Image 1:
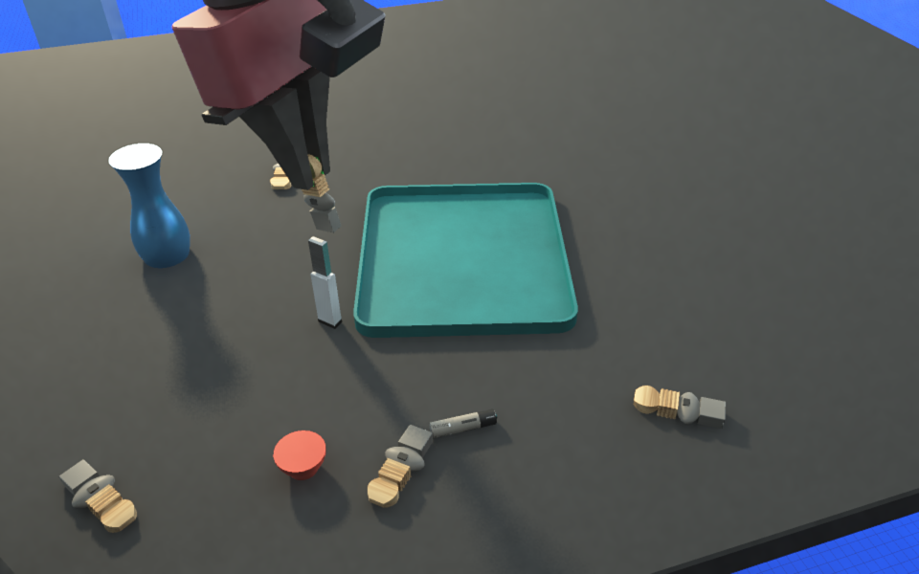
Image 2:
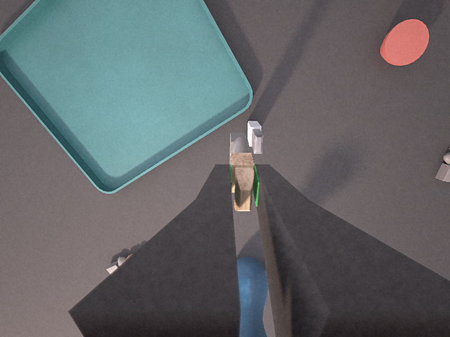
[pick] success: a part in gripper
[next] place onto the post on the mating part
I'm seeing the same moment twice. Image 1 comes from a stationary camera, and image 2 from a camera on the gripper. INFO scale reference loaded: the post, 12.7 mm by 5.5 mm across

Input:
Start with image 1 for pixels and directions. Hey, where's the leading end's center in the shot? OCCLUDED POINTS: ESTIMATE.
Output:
(329, 227)
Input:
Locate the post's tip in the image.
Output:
(317, 239)
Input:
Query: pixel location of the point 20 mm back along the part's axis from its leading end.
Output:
(320, 204)
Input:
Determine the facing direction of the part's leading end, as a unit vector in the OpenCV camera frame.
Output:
[0.19, 0.78, 0.60]
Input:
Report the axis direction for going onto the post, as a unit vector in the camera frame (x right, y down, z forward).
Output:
[0.01, 0.77, 0.64]
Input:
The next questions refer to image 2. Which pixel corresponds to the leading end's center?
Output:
(237, 145)
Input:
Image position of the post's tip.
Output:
(258, 144)
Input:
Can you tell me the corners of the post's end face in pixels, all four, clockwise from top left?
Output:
(257, 137), (261, 137), (260, 152), (256, 152)
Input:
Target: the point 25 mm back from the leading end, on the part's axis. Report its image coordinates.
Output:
(239, 162)
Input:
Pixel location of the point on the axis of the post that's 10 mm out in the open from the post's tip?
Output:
(260, 148)
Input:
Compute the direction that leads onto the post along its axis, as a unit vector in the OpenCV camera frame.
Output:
[0.06, -0.31, 0.95]
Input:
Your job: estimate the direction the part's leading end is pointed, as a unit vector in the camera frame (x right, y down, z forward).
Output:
[0.00, -0.47, 0.88]
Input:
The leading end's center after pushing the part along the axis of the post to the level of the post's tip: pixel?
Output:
(237, 144)
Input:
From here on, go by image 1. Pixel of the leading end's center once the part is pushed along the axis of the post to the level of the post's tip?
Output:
(329, 229)
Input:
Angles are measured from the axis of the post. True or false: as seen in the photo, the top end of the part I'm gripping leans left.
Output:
True
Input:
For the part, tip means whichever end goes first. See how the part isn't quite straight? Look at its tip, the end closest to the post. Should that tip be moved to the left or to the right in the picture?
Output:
Left
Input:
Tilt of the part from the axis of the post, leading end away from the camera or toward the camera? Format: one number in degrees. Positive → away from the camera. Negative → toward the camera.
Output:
-4
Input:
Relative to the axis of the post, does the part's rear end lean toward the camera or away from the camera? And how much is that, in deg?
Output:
4° away
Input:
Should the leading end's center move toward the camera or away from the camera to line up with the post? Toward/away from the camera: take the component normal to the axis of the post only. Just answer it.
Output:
Toward
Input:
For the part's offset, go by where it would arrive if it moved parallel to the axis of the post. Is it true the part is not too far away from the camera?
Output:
No
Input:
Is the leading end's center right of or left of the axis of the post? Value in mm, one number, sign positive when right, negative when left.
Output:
9.4
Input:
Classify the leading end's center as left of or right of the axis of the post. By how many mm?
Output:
9.4 mm right
